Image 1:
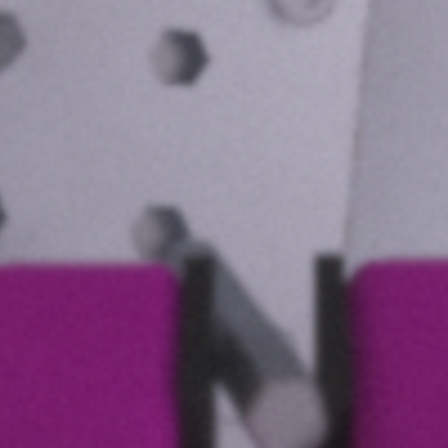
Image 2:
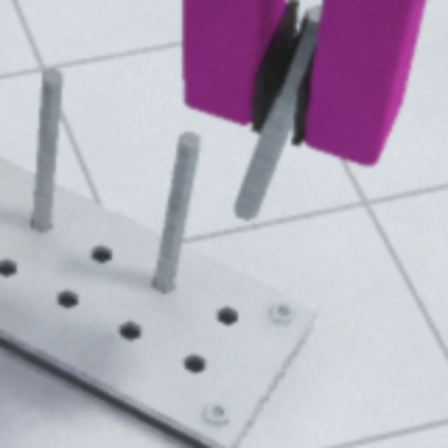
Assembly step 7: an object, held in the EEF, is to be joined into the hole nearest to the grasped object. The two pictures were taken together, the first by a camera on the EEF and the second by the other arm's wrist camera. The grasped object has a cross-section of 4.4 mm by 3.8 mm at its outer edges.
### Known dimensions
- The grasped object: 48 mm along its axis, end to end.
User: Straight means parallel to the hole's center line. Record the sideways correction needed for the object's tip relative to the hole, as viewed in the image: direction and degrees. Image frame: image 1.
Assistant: Right, 5°

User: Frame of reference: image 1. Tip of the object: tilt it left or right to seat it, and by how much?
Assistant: Right by 5°

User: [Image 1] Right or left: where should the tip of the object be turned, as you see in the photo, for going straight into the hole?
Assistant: right

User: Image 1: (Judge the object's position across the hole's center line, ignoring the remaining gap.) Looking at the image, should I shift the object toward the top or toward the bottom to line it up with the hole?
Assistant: Shift it toward the bottom of the image.

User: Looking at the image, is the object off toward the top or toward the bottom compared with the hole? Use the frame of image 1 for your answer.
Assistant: It's off toward the top of the image.

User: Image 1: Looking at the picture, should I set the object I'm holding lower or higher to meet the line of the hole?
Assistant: lower

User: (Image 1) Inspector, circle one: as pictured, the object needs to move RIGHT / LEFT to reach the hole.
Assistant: Left

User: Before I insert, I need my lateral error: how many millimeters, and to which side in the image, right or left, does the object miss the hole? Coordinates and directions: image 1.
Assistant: 2 mm, right
